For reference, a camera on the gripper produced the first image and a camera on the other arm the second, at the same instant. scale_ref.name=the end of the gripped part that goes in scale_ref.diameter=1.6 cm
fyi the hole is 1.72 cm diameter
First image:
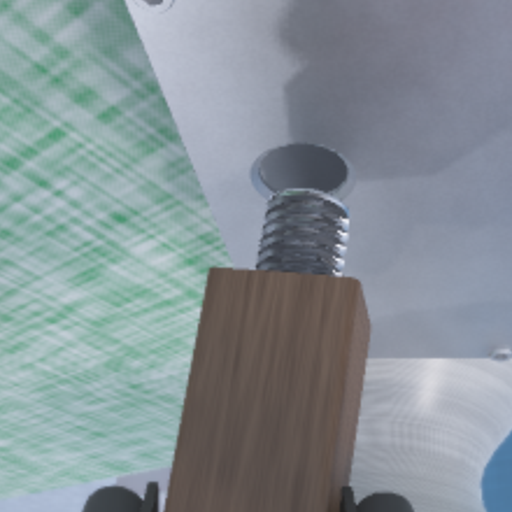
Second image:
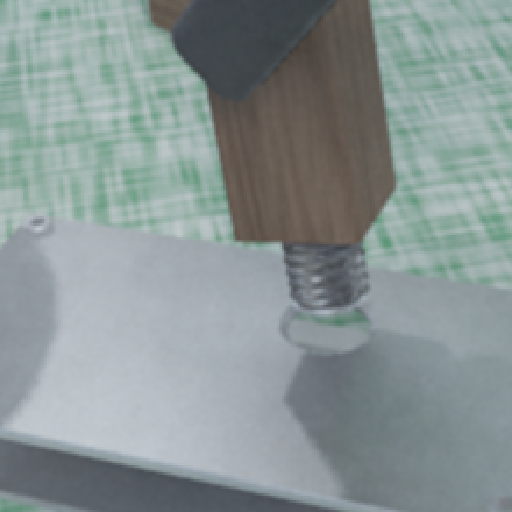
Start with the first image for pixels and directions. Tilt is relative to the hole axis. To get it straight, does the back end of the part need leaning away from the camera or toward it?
Toward the camera
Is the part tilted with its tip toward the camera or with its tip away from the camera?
It's tilted 10° with its tip toward the camera.
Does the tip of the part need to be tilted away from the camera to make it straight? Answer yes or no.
yes
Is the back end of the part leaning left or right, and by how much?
Left, 5°
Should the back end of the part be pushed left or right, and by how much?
Right, 5°
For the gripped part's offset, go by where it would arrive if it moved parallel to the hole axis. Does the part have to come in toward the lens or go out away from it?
out
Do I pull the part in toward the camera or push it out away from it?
Push it out away from the camera, 2 mm.
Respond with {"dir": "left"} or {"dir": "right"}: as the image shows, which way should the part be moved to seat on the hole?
{"dir": "left"}
